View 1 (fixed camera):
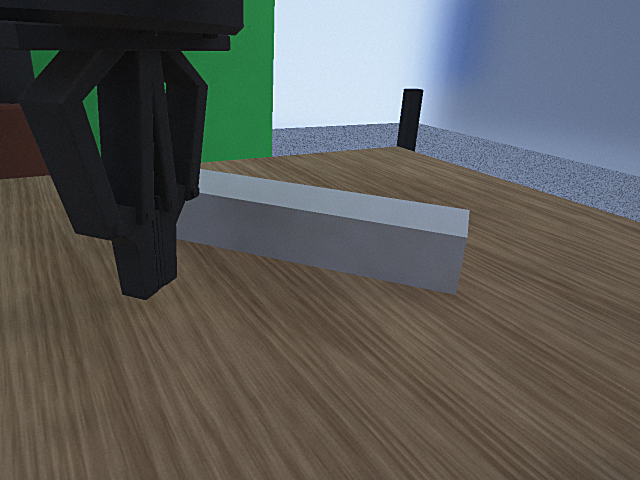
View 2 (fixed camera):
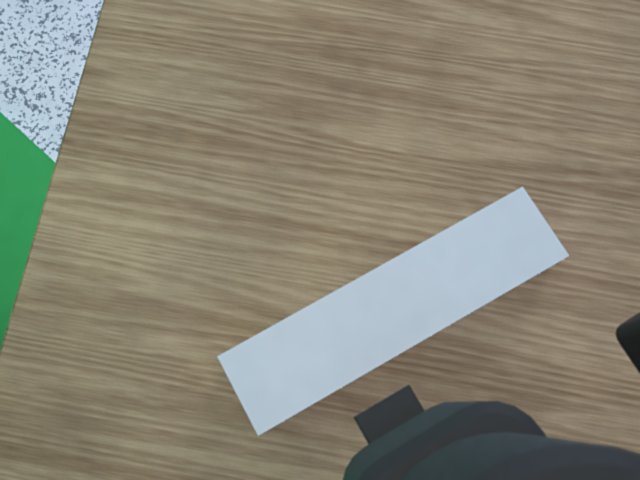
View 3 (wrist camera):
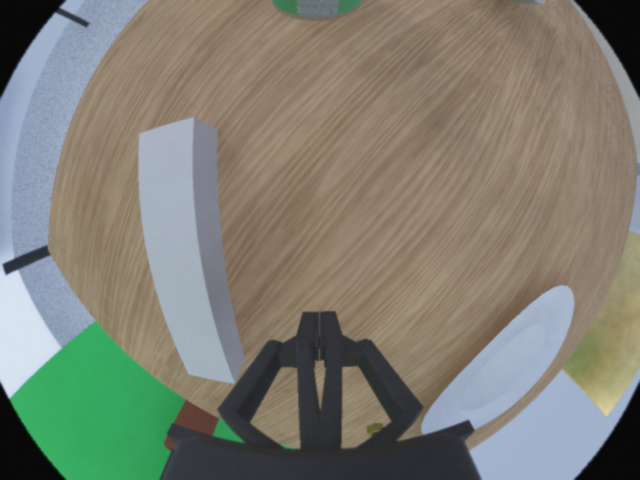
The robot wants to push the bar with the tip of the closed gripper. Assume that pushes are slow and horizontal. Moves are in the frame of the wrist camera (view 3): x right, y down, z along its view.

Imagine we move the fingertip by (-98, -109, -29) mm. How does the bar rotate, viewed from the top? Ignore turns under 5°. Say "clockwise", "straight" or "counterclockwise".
counterclockwise
